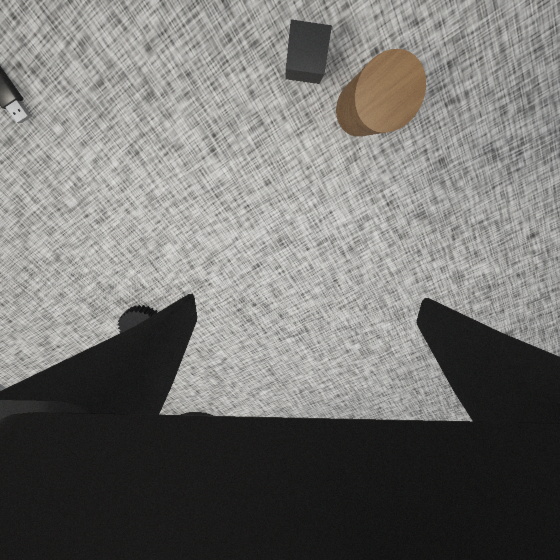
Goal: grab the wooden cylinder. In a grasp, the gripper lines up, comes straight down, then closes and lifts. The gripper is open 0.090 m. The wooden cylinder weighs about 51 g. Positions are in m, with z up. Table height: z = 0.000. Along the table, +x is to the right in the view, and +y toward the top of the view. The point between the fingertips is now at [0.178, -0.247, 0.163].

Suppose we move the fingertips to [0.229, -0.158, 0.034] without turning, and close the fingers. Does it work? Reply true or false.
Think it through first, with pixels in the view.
Open fingertips: [308, 98] and [439, 99]
Their height above the table: 0.034 m
Way in: clear.
The fingers overlap it by 0.032 m from their tips.
Width at the pads: 0.040 m
Once gripped, the pads press on it head-on.
Weight: about 51 g
Center of mass: [373, 101], 0.002 m horizontally from the middle of where it's gripped
The pads can hold that.
Answer: true
